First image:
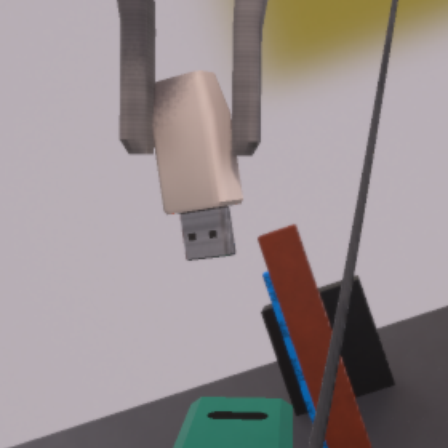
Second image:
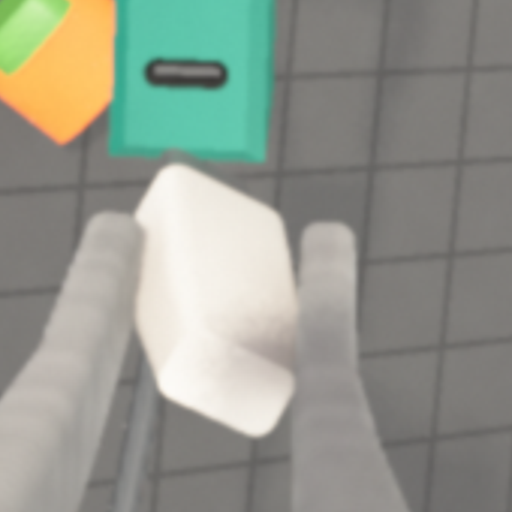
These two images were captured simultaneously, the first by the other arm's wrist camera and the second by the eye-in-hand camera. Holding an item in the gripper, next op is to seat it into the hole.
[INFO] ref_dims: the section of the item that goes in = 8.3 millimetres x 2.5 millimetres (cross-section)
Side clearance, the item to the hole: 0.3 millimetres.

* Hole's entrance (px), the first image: [237, 415]
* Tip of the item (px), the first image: [210, 257]
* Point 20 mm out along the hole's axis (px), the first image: [239, 277]
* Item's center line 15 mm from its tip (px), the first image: [196, 154]
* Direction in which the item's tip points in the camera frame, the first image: [0.15, 0.99, -0.04]
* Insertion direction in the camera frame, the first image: [-0.02, 1.00, 0.04]
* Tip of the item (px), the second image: [203, 175]
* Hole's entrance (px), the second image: [186, 73]
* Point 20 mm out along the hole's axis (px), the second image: [159, 158]
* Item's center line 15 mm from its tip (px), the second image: [215, 280]
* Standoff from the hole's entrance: 22.8 mm
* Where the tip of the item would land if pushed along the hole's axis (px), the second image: [227, 76]
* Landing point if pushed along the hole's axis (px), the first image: [209, 414]
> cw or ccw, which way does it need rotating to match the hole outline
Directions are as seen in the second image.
ccw
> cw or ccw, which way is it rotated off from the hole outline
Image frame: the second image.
cw
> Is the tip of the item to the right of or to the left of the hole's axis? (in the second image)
Right
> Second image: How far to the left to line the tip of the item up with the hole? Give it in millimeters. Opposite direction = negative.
4.1
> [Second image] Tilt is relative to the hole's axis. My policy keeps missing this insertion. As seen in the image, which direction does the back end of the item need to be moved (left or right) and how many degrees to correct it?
Left, 10 degrees
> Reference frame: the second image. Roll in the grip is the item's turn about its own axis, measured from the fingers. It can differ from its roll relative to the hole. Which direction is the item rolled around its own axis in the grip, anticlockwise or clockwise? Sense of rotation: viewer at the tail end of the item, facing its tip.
Clockwise
